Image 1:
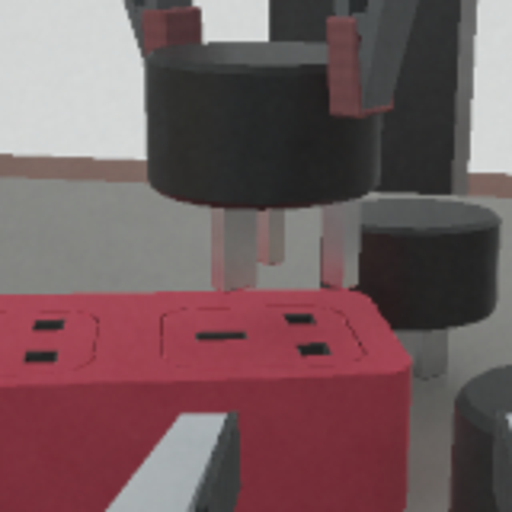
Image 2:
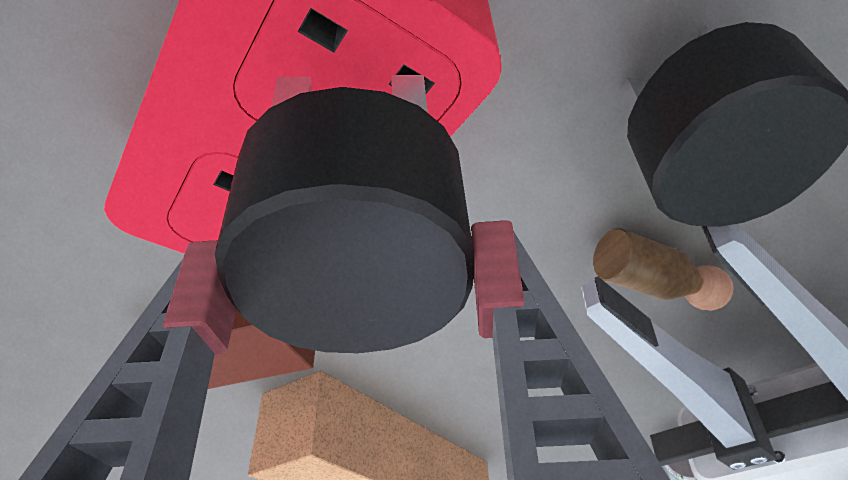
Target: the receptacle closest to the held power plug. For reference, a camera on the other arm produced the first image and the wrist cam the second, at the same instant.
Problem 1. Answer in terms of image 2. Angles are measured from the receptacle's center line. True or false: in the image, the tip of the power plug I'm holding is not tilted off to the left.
False
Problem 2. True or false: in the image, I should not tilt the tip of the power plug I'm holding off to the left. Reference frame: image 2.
True
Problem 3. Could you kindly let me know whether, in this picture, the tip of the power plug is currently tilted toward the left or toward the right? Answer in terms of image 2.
The tip is tilted toward the left.
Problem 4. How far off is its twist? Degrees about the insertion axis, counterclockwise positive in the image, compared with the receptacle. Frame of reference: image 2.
+34
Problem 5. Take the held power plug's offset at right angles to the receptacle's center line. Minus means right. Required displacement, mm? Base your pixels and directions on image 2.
2.5 mm
